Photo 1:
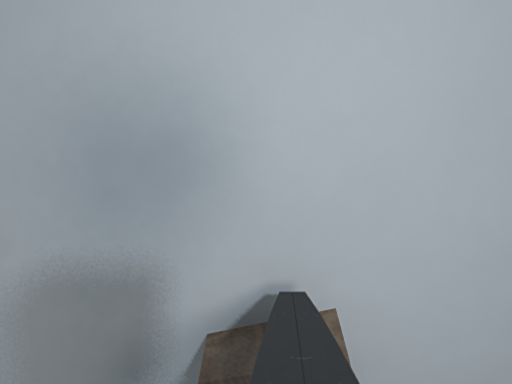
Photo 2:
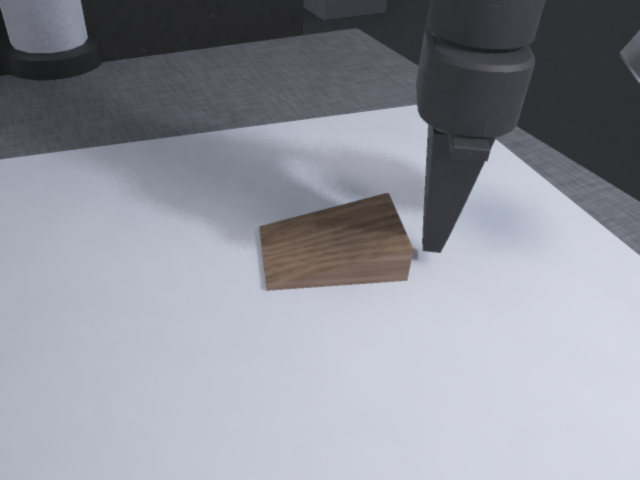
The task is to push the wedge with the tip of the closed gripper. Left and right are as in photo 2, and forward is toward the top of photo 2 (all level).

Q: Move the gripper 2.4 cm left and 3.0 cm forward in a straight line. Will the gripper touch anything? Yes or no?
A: Yes
